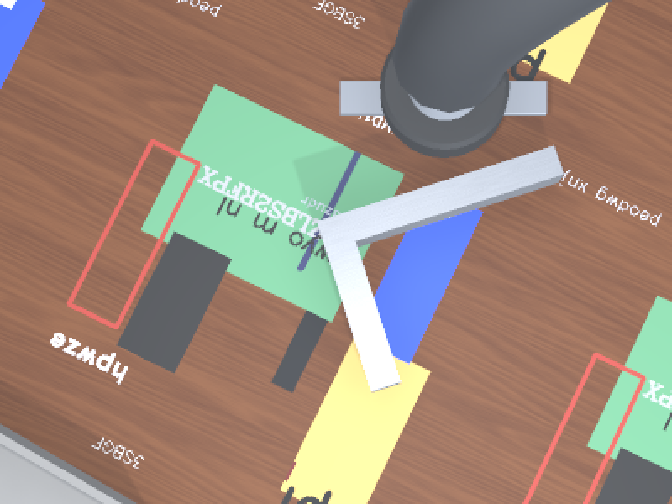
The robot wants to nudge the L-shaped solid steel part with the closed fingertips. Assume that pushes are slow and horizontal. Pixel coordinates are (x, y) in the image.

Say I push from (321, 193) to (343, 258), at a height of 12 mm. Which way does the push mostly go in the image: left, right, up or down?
down

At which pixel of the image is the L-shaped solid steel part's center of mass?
(411, 244)

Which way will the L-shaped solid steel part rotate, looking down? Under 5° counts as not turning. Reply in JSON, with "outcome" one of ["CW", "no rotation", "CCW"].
{"outcome": "CCW"}
